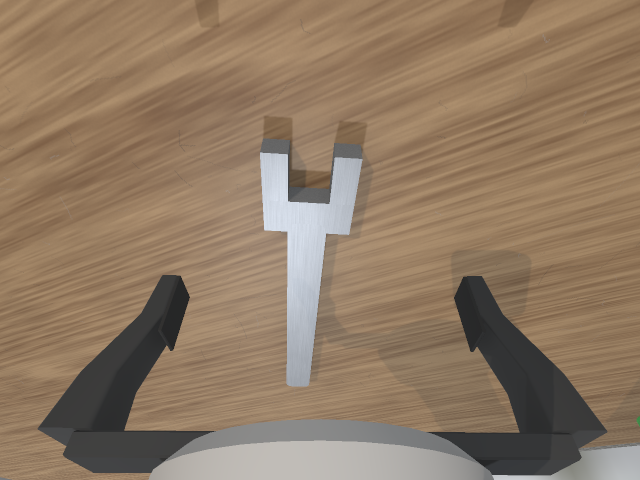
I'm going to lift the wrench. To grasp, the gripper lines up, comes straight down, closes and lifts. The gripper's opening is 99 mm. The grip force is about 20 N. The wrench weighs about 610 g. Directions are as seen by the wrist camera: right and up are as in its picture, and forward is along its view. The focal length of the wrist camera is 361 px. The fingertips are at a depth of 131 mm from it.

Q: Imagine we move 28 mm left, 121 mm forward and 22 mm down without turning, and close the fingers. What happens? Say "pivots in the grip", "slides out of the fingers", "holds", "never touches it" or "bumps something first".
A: holds
